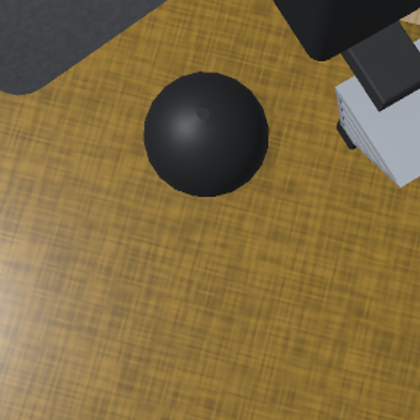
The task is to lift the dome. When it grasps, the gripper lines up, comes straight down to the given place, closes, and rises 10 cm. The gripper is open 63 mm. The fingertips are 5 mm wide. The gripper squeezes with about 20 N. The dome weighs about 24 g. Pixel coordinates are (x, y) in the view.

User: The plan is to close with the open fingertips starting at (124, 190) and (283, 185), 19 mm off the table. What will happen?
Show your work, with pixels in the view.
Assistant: Way in: clear.
Between the pads: nothing. They close 6 mm to the side of it.
Answer: The fingers miss it, and close on air.
